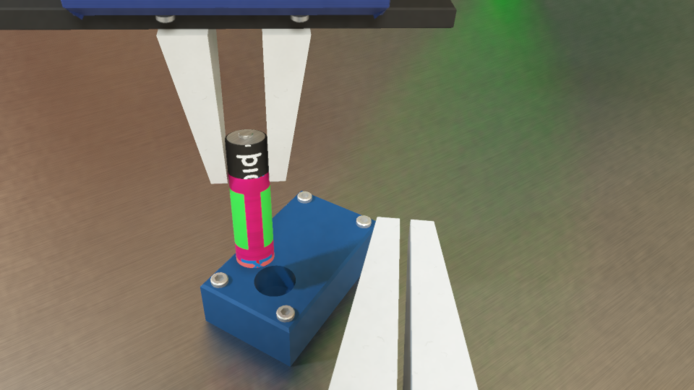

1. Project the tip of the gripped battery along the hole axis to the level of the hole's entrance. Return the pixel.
(257, 283)
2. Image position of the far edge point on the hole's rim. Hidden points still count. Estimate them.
(273, 265)
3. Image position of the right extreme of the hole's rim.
(295, 278)
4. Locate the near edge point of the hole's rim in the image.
(276, 296)
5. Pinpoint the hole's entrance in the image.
(275, 280)
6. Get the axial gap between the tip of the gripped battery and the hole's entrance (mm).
14.6
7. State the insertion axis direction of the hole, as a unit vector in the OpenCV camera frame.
[-0.05, 0.77, 0.63]
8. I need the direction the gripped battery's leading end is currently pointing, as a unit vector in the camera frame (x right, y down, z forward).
[-0.01, 0.87, 0.49]
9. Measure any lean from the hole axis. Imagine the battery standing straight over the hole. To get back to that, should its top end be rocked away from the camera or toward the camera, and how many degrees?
Toward the camera, 10 degrees.
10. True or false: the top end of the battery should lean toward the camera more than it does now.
True
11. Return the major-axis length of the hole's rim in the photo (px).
42
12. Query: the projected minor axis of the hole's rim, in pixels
31
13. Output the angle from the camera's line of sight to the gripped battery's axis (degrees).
55
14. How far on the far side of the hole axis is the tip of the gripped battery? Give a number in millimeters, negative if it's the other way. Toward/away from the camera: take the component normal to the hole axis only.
-0.7
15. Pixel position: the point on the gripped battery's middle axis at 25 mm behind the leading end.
(251, 200)
